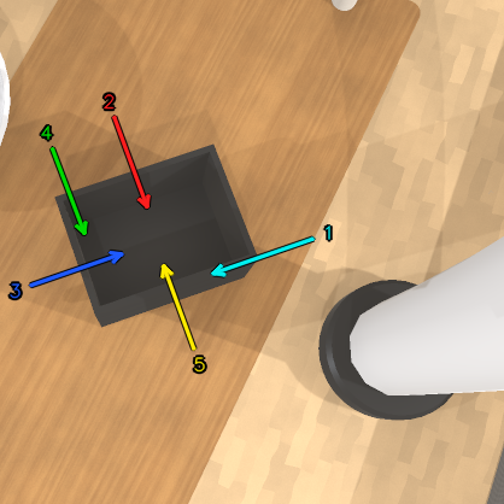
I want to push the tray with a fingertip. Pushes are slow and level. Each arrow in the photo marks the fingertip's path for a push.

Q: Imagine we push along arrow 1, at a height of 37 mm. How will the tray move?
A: It slides, and turns clockwise by about 15° (seen from above).
